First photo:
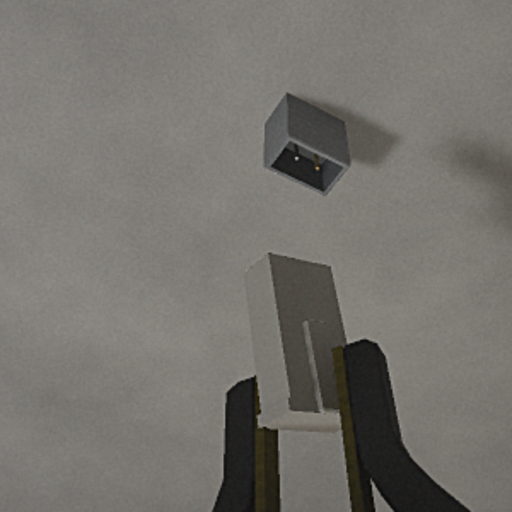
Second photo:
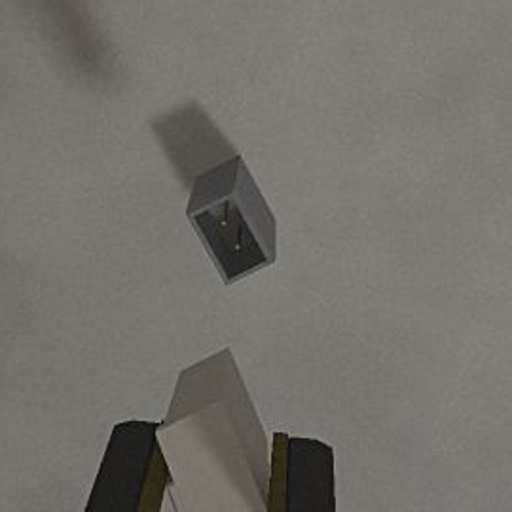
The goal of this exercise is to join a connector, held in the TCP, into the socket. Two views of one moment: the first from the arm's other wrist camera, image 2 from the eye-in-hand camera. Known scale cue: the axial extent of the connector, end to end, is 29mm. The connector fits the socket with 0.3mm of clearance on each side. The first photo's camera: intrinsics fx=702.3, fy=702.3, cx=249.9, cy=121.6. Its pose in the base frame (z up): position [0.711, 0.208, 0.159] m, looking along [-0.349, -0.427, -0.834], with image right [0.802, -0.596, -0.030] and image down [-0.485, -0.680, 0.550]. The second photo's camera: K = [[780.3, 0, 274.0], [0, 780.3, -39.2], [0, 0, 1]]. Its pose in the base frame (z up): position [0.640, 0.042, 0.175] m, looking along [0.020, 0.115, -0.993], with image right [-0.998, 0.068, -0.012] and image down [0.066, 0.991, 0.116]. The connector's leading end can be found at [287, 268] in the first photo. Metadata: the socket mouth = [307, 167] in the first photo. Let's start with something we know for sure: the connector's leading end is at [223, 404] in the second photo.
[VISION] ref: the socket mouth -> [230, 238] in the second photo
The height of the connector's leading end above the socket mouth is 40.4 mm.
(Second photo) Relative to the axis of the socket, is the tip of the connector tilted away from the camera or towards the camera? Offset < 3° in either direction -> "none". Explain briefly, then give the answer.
If it were straight, the connector would be seen about 37° from end-on
It's seen about 17° from end-on
Its back end leans 37 - 17 = 20° towards the camera, so its tip points away from the camera
=> Away
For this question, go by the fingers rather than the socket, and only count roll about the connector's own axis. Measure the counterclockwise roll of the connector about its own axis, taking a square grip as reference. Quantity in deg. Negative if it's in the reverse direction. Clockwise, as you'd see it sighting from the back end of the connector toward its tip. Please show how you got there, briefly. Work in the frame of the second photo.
Across its tip, its midline runs from [199, 417] to [248, 392]
Square in the fingers, that would run from [197, 402] to [250, 407]
So it's rolled about 30° counterclockwise
=> +30
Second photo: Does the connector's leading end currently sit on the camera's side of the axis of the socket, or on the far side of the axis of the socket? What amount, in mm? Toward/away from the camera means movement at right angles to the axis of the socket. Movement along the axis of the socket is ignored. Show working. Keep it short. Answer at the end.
The second photo: tip at [223, 404], socket at [230, 238]
The first photo: tip at [287, 268], socket at [307, 167]
Let g be the gap along the axis, d the offset away from the second photo's camera, and s the offset to the right in the second photo
s ≈ 2.7 mm
In the second photo it looks 24.8 mm out along the axis: 0.45 g + 0.89 d - 0.02 s = 24.8
In the first photo it looks 19.4 mm out along the axis: 0.6 g - 0.75 d + 0.27 s = 19.4
Solving: g = 40.5 mm, d = 7.5 mm
=> Far side, 7.5 mm
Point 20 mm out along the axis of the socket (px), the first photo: [310, 221]
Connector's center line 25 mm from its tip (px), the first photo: [309, 399]
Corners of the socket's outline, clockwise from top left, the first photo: [289, 140], [344, 167], [323, 192], [270, 166]
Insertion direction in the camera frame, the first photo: [0.03, -0.55, 0.83]
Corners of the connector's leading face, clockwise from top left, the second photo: [180, 370], [229, 346], [267, 439], [218, 465]
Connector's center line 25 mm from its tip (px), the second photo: [216, 469]
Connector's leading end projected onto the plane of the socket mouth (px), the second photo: [238, 274]
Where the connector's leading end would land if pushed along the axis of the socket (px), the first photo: [284, 147]
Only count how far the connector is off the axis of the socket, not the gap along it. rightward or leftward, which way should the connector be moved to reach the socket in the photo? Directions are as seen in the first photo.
rightward
